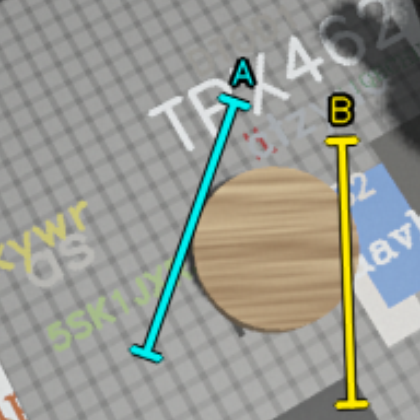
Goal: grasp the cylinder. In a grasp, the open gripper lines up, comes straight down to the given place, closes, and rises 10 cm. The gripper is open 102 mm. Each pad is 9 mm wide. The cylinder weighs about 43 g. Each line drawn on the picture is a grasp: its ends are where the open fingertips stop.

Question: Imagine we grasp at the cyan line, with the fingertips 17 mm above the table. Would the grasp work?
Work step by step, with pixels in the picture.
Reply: Open fingertips: (146, 353) and (234, 102)
Way in: clear.
The fingers overlap it by 9 mm from their tips.
They only catch its edge, so the first finger pushes it aside.
Answer: No.
